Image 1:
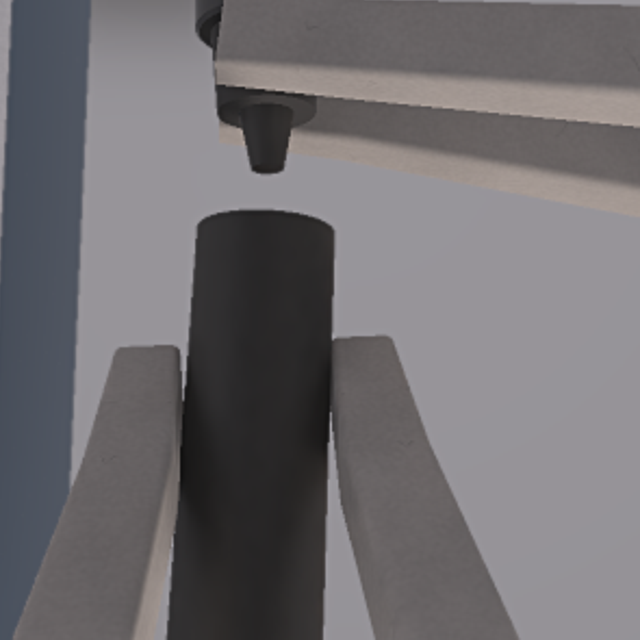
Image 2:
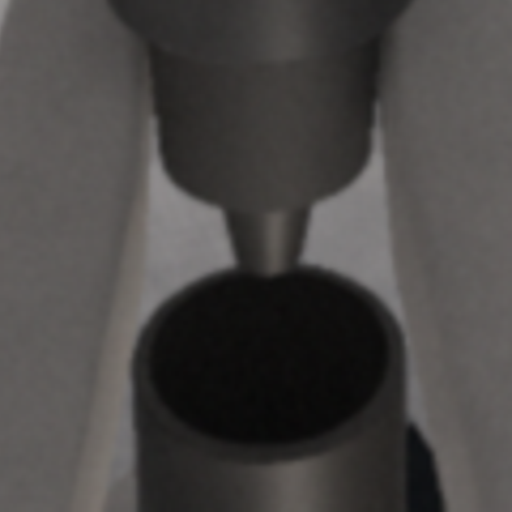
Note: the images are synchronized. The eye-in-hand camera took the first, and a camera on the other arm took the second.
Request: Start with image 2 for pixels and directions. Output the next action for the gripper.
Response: Swing the gripped marker cap's back end 4° to the near side, pivoting on its leading end. Then guide it straight on.
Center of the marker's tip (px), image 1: (267, 169)
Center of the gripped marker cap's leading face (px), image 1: (266, 228)
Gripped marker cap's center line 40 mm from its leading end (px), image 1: (249, 545)
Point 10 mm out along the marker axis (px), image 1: (268, 240)
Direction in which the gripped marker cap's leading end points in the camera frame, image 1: [0.03, -0.93, 0.36]
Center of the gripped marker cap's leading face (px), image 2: (269, 353)
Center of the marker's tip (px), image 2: (268, 251)
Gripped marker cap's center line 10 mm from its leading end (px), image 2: (271, 466)
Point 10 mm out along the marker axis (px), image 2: (270, 375)
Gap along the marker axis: 8.4 mm
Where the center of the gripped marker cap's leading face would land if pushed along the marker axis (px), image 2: (267, 249)
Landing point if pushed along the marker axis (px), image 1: (265, 169)
